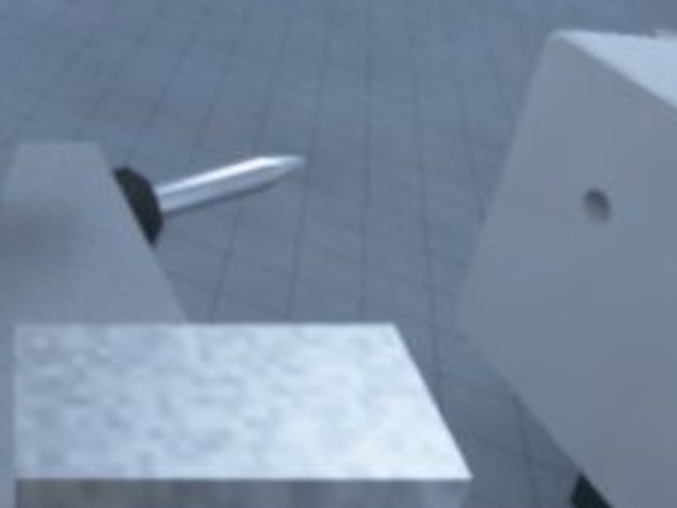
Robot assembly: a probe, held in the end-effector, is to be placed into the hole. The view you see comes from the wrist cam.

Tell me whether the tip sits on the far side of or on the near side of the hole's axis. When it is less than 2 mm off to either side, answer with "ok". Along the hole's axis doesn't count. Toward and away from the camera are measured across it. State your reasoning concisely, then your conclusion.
Tip at [305, 160], hole at [596, 206]
Gap along the axis ≈ 37.5 mm
Pushed straight in, it lands at [555, 173]
Its miss has a component of 37.6 px to the far side
Scale that way ≈ 5.85 px/mm
Offset = 37.6 / 5.85 = 6.4 mm
Answer: Far side
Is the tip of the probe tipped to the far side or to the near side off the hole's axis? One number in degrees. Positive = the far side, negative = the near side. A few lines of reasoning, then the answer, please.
If it were straight, the probe would be seen about 60° from end-on
It's seen about 67° from end-on
Its rear end leans 67 - 60 = 7° to the far side, so its tip points to the near side
Answer: -7
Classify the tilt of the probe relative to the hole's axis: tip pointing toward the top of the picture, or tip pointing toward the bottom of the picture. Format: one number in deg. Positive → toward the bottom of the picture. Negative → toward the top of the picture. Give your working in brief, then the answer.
Tip at [305, 160]
20 mm back along its center line: [159, 202]
If it were straight, that would be at [159, 153]
The difference has a component of 49.2 px toward the bottom of the picture
At about 8.49 px/mm, that's 49.2 / 8.49 = 5.8 mm
Its rear end leans asin(5.8 / 20) = 17° that way, so its tip points toward the top of the picture
Answer: -17
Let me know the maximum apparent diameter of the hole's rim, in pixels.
37
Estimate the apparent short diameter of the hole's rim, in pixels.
26
